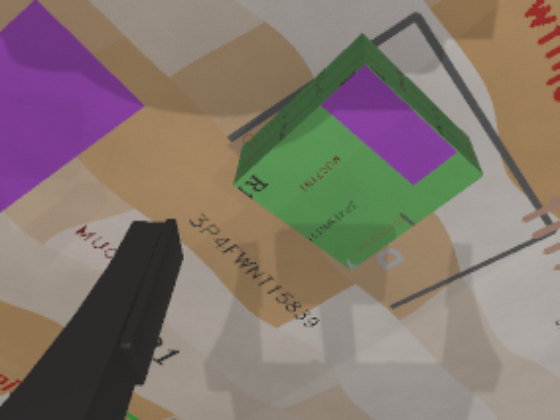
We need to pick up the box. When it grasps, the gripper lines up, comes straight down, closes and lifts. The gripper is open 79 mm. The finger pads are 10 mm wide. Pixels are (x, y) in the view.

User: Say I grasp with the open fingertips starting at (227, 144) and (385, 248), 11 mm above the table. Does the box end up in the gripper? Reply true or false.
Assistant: true
